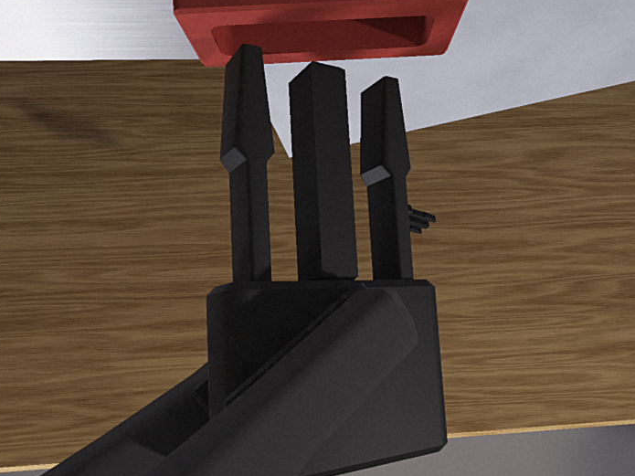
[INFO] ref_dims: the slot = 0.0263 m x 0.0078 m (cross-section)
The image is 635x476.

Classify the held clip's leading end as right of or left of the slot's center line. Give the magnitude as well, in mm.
Left, 1.3 mm
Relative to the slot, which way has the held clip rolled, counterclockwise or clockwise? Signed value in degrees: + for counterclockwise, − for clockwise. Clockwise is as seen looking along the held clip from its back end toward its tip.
-31
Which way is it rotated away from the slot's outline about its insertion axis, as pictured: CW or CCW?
CW
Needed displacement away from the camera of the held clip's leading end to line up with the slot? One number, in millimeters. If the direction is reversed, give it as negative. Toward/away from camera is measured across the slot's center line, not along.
-4.9
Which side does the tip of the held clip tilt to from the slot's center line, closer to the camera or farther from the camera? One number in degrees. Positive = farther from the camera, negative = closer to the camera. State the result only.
2
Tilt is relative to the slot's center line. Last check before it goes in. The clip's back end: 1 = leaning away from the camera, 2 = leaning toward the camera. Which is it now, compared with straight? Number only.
2
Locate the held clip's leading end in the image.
x=316, y=72
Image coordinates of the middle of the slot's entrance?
x=323, y=36
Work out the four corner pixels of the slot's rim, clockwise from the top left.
x=207, y=26, x=436, y=14, x=426, y=46, x=222, y=56
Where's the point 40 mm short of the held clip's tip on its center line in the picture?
x=333, y=386
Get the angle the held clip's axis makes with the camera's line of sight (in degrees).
64 deg
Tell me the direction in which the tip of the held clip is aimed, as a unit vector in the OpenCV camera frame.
[-0.06, -0.99, 0.13]
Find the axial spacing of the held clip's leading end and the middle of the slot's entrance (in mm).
2.4 mm
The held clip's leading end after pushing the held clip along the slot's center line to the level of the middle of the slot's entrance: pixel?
x=315, y=55
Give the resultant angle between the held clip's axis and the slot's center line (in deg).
2 deg
